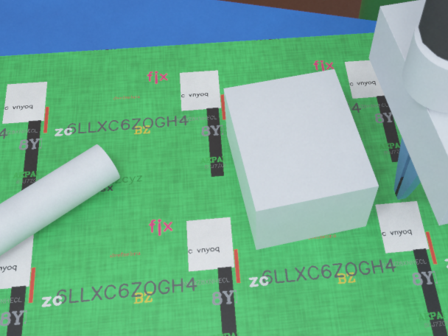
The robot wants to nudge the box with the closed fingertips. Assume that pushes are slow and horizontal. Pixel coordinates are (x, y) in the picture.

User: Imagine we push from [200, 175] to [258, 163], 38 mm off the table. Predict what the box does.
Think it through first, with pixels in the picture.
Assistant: In the picture, it goes mostly right.
The center of mass is at [295, 158]. Projected to the push's height, it's at [296, 154].
The push's line passes through the center of mass.
Pushing right, through the center of mass, slides it with almost no turn.
Answer: It slides along with almost no turn.
